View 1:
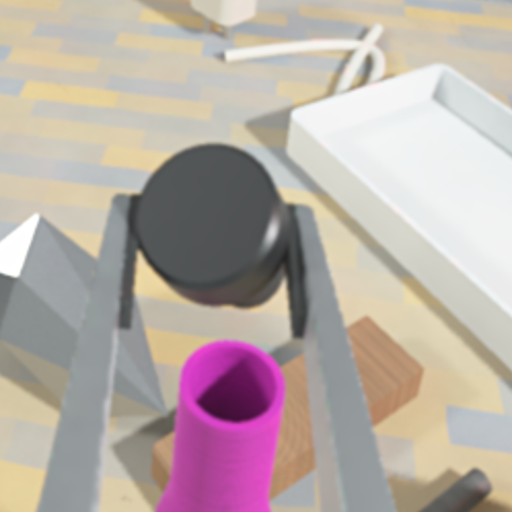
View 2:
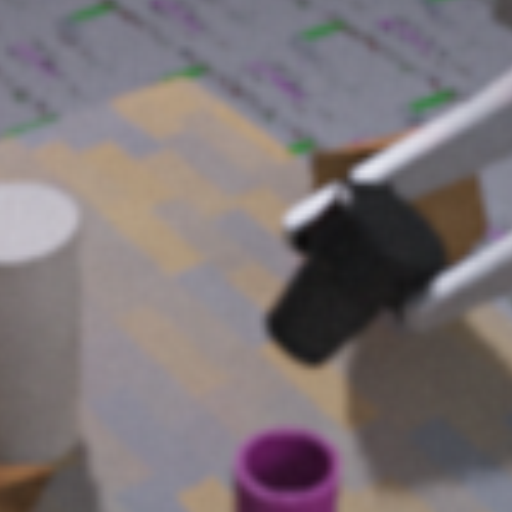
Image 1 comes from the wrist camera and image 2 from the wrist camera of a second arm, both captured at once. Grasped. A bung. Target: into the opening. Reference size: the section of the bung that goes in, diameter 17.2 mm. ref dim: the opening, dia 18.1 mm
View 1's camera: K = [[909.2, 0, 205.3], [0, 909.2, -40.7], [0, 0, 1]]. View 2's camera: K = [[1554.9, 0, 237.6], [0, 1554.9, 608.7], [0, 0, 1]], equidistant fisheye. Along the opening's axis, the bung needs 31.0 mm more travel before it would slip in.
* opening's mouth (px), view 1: (232, 382)
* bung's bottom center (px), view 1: (246, 269)
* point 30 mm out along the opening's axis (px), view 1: (246, 271)
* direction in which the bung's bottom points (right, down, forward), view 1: [0.26, 0.56, 0.79]
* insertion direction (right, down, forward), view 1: [-0.08, 0.90, 0.44]
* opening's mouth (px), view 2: (287, 462)
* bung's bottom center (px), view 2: (295, 340)
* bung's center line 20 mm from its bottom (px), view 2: (360, 264)
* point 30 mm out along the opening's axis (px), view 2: (293, 344)
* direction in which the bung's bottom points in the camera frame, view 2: [-0.56, 0.59, 0.58]
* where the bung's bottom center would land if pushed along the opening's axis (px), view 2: (289, 461)
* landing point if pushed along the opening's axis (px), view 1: (232, 384)
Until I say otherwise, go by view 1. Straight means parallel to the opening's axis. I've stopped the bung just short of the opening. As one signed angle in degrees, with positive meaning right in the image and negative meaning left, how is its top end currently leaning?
-14.7°
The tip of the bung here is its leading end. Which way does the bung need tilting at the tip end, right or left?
Left
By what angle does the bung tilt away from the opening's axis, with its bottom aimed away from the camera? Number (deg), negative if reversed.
30.9
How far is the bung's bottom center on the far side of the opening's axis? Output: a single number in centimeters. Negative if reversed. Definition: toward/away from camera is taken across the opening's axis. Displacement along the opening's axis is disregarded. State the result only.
-0.03
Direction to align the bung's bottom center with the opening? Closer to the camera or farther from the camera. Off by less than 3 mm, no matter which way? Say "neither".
neither
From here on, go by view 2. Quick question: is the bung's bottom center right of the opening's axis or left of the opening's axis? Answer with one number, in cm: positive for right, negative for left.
0.03
